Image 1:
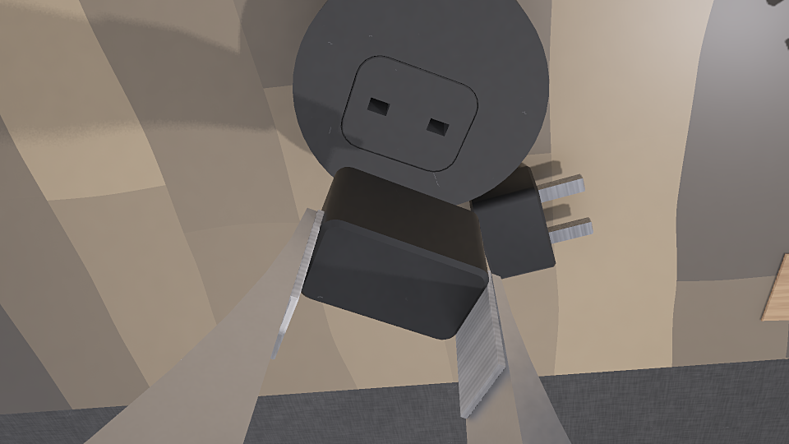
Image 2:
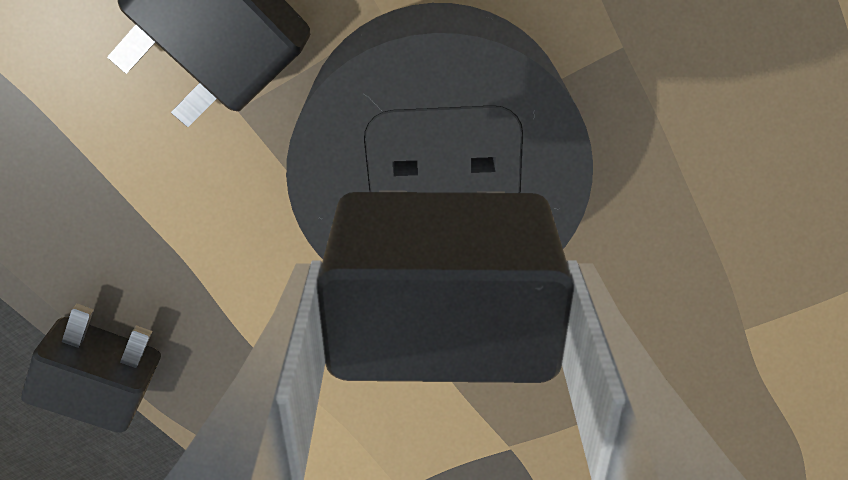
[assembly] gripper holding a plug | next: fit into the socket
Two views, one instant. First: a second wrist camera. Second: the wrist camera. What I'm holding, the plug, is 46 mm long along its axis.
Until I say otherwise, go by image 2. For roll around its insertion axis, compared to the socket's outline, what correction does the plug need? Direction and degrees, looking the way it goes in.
Counterclockwise 3°

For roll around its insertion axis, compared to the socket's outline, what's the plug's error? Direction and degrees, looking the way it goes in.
Clockwise 3°

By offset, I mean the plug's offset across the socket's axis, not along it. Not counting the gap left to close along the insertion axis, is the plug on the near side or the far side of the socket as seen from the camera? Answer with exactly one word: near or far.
near

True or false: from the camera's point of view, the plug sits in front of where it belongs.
True

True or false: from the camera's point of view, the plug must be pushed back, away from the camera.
True

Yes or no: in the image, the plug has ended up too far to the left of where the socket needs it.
Yes
